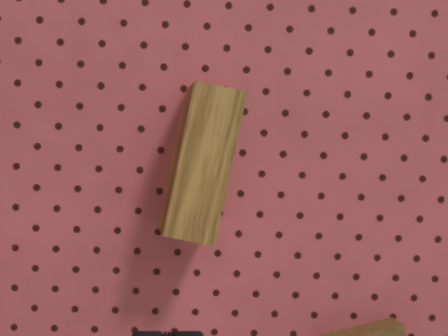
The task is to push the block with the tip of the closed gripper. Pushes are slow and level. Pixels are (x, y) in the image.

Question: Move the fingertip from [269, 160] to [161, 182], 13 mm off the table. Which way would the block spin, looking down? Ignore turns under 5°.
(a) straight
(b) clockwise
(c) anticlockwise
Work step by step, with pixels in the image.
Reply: In the image, it goes mostly left.
The center of mass is at [199, 164].
The push's line passes below the center of mass.
Pushing left, below the center of mass, turns it clockwise.
Answer: b
